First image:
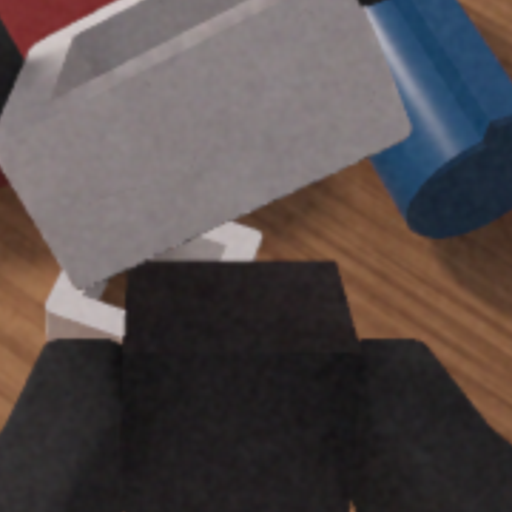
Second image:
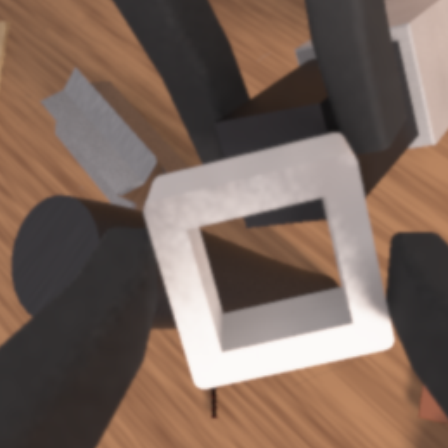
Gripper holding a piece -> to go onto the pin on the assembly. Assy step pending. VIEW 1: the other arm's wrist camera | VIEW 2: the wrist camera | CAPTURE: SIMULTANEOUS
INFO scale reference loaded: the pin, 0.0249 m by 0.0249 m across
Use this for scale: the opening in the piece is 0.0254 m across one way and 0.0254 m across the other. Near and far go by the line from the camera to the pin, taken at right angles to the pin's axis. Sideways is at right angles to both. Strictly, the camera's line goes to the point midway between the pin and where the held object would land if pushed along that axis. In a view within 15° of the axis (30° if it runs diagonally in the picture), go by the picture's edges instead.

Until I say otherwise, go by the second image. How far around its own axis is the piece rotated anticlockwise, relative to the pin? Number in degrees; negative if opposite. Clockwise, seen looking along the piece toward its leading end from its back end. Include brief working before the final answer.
Across its leading end, its midline runs from [176, 266] to [361, 222]
Matched to the pin, that would run from [177, 269] to [361, 219]
So it's rolled about 2° clockwise
Answer: -2
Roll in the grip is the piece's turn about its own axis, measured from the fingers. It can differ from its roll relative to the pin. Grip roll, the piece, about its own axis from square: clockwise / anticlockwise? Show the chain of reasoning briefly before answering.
Across its leading end, its midline runs from [176, 266] to [361, 222]
Square in the fingers, that would run from [173, 243] to [363, 246]
So it's rolled about 15° anticlockwise
Answer: Anticlockwise
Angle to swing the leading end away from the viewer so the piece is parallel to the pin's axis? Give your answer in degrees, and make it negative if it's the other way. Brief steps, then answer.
Leading end at [268, 244]
10 mm back along its center line: [270, 262]
If it were straight, that would be at [246, 266]
The difference has a component of 16.2 px toward the viewer
At about 4.12 px/mm, that's 16.2 / 4.12 = 3.9 mm
Its back end leans asin(3.9 / 10) = 23° that way, so its leading end points away from the viewer
Answer: -23
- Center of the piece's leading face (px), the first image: [235, 154]
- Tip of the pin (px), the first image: [236, 303]
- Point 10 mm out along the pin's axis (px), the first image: [238, 219]
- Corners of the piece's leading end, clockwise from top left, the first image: [100, 167], [376, 32], [415, 136], [73, 296]
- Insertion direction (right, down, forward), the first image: [0.01, 0.89, 0.46]
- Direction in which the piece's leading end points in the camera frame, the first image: [0.47, 0.78, 0.40]
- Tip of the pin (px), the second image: [280, 169]
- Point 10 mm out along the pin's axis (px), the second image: [260, 187]
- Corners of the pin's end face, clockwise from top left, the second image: [214, 122], [319, 103], [349, 217], [246, 228]
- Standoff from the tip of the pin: 13.5 mm
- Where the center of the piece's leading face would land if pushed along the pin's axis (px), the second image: [293, 218]
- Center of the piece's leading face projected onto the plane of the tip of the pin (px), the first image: [233, 264]
